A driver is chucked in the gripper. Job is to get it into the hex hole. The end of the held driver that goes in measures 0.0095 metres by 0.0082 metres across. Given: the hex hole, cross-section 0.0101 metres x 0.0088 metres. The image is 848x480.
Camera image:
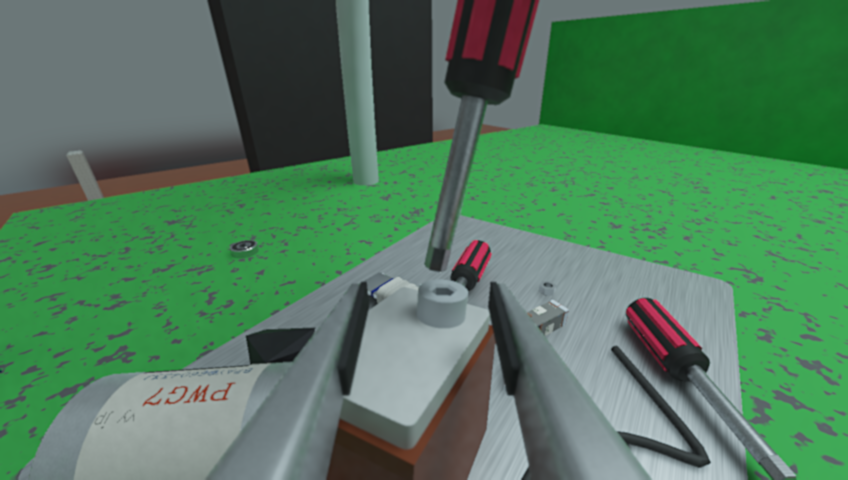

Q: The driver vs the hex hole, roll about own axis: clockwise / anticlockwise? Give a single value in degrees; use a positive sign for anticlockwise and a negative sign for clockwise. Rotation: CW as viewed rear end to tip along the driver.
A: -7

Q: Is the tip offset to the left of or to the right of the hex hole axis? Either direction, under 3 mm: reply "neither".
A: left

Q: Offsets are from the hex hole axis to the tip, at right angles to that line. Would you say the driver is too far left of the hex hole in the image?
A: Yes

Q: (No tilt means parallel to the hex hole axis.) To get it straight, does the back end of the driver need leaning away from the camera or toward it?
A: Toward the camera

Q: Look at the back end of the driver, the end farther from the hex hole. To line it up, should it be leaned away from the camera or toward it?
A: Toward it

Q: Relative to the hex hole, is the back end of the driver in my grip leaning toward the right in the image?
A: Yes

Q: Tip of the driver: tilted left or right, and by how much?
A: Left by 9°

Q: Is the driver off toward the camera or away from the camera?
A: toward the camera

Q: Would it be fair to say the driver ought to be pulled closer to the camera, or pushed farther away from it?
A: pushed

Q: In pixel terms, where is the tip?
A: (434, 268)

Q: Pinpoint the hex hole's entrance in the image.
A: (443, 289)

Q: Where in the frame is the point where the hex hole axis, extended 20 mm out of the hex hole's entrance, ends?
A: (446, 245)

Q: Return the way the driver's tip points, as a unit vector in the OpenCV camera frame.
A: [-0.21, 0.94, 0.27]

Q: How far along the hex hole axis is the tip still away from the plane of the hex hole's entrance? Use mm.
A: 11.0 mm

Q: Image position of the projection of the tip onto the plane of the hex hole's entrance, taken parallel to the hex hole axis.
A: (433, 292)
